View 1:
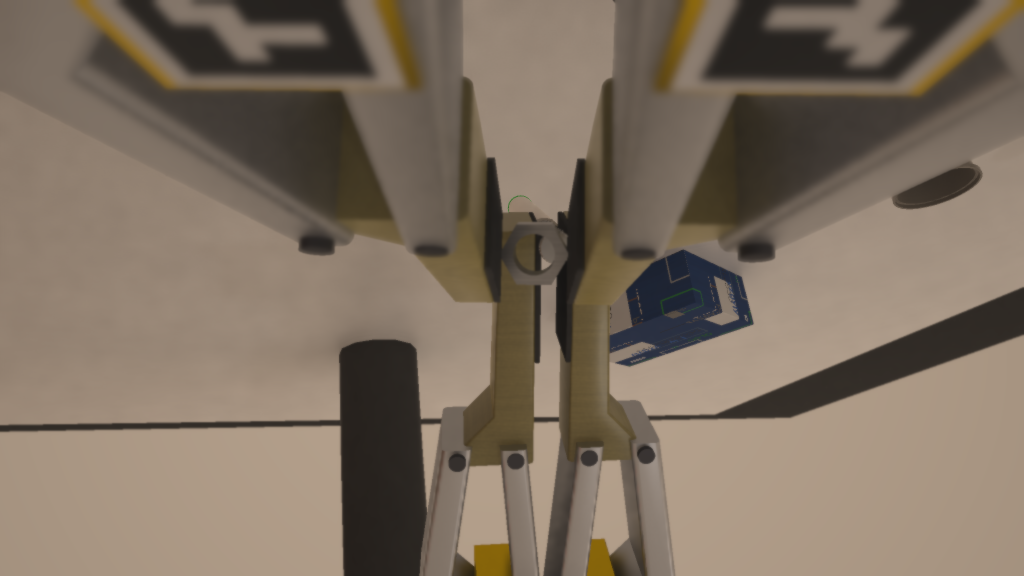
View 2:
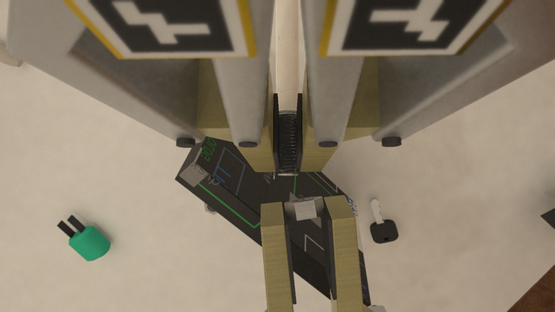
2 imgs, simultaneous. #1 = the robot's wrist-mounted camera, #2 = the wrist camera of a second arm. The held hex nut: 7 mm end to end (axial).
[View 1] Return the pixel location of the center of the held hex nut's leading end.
(535, 251)
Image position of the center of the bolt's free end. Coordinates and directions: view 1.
(556, 248)
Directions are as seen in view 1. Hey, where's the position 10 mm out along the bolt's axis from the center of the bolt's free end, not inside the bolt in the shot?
(562, 254)
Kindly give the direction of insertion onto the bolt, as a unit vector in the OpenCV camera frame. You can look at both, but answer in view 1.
[-0.07, -0.20, 0.98]
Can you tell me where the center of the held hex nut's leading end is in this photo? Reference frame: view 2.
(303, 199)
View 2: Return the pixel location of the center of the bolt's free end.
(287, 175)
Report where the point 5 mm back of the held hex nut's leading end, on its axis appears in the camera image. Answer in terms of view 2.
(305, 212)
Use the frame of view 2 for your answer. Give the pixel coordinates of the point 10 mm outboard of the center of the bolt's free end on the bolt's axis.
(288, 201)
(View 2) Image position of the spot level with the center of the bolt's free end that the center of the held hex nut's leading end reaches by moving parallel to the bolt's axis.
(302, 175)
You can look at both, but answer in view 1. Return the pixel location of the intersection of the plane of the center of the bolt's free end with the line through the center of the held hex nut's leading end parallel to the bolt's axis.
(531, 245)
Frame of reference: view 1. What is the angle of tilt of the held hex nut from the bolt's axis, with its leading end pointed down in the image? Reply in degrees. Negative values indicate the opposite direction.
+2
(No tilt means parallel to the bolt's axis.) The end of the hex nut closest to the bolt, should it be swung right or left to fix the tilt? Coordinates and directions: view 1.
It should be swung left.
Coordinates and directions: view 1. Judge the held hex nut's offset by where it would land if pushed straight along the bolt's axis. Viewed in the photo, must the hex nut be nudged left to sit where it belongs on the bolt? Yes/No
No
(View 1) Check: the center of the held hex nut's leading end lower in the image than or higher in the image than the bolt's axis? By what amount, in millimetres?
Higher, 1 mm
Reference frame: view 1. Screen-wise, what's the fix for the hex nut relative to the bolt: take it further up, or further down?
Take it further down on the screen.
